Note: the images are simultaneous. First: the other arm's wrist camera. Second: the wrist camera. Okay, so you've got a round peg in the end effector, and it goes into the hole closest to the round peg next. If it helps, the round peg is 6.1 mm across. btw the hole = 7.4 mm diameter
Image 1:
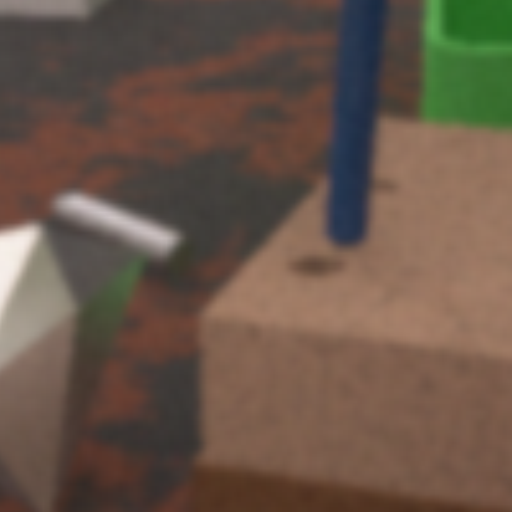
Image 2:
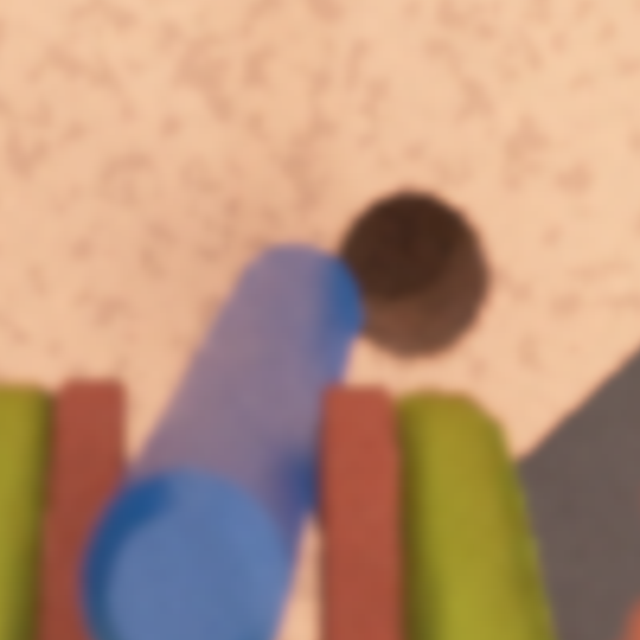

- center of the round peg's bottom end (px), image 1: (345, 243)
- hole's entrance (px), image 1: (316, 264)
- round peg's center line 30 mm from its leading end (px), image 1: (363, 22)
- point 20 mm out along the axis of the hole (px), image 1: (317, 121)
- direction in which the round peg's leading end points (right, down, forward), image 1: [-0.03, 0.86, 0.51]
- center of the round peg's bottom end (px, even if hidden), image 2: (295, 310)
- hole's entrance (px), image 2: (411, 274)
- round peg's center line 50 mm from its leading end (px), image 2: (202, 542)
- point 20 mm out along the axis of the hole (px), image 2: (439, 340)
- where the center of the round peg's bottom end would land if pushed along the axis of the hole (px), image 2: (295, 306)
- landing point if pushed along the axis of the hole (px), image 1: (345, 252)
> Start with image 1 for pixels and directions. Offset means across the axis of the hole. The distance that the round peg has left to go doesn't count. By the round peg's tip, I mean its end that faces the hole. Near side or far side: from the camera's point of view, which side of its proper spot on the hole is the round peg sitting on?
Far side
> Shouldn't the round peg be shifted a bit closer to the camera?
Yes
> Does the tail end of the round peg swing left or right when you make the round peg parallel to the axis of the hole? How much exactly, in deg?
left, 3.8°
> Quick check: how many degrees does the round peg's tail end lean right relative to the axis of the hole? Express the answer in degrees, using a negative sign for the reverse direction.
+3.8
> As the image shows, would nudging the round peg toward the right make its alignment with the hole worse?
Yes
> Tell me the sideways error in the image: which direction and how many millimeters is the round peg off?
Right, 4 mm
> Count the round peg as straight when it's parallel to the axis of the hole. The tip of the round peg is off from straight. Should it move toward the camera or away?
away
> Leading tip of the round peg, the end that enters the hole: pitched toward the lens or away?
Toward the lens
